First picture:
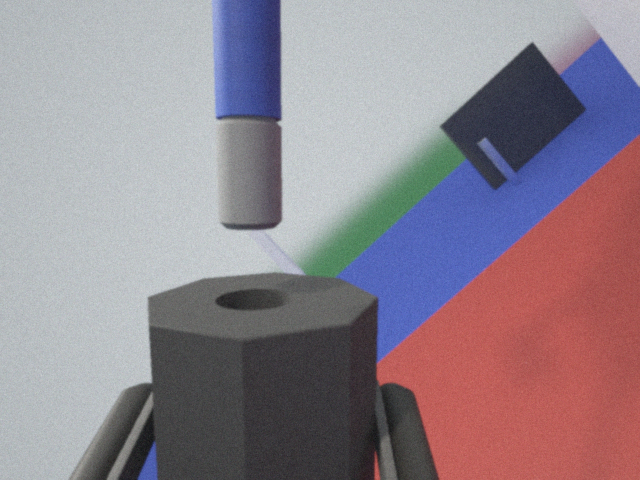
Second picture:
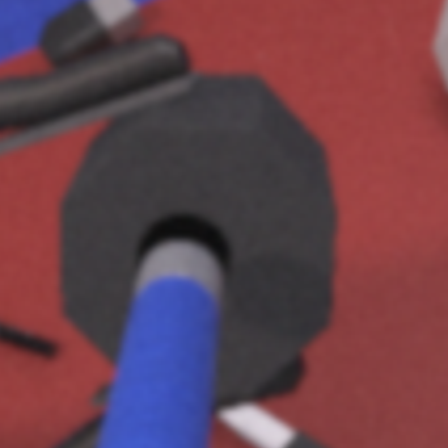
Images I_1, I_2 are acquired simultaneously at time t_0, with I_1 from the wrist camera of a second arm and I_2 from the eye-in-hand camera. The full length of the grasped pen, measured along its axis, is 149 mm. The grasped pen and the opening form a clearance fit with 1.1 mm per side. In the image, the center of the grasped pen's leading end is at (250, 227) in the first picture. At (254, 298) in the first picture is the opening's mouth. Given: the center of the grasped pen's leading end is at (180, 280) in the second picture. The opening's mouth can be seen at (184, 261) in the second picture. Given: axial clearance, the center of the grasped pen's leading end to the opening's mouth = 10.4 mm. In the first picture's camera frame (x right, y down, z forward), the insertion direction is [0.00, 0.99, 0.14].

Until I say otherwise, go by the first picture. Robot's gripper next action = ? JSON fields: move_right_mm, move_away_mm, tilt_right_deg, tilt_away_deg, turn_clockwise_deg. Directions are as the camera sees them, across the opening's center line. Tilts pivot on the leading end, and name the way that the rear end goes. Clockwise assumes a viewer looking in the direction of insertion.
{"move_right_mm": 0.3, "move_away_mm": -0.2, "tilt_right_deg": 0, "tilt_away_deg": 0, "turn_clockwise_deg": 0}
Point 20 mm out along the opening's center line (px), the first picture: (251, 158)
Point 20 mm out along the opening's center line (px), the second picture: (176, 306)
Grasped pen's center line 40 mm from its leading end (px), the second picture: (162, 395)
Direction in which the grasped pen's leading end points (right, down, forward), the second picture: [0.00, -0.41, 0.91]
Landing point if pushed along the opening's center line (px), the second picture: (184, 257)
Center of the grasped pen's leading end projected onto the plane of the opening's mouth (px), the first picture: (252, 298)

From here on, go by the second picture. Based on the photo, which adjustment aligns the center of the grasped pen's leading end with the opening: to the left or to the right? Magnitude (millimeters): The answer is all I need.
0.0 mm
